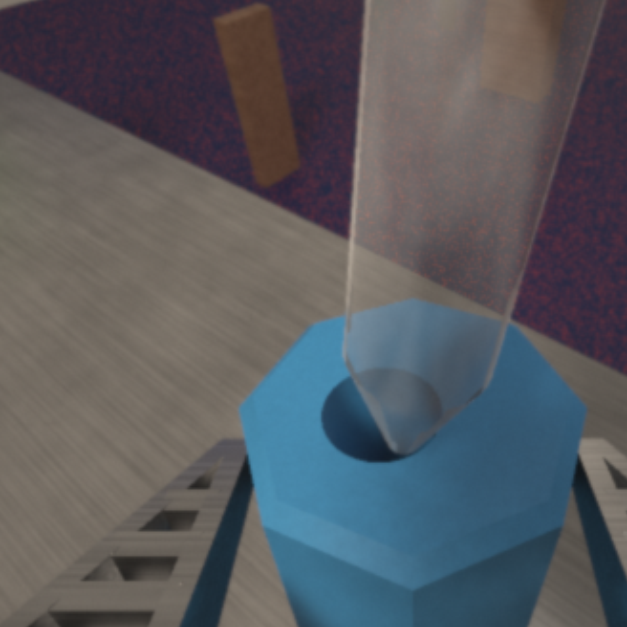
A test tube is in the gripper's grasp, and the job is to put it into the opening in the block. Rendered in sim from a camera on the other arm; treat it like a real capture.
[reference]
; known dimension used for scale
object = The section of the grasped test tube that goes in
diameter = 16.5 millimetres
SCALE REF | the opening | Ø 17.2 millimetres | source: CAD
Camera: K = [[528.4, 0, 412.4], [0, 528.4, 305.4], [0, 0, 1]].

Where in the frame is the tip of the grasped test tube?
(403, 440)
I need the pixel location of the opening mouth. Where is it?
(382, 411)
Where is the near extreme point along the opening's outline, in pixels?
(383, 462)
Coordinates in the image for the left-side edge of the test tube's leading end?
(387, 440)
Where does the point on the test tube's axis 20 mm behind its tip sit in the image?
(425, 316)
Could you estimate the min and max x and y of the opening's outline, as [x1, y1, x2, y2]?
[321, 367, 442, 462]
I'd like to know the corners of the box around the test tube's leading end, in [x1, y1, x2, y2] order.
[387, 427, 419, 454]
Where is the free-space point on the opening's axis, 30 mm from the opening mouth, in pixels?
(371, 226)
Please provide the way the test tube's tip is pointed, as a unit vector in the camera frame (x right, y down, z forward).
[-0.13, 0.79, 0.60]
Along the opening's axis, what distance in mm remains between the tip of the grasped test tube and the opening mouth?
3.6 mm
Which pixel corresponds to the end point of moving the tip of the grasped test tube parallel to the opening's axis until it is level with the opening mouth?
(403, 457)
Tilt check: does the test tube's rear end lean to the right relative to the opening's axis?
yes
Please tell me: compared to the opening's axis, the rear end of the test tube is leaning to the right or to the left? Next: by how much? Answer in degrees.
right, 7°
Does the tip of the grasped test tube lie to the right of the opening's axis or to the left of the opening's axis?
right
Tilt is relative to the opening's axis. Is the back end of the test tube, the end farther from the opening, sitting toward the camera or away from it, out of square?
Away from it
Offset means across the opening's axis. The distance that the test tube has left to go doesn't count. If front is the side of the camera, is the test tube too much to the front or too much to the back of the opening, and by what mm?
Too much to the front, 8.0 mm.
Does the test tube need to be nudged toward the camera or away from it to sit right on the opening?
Away from it
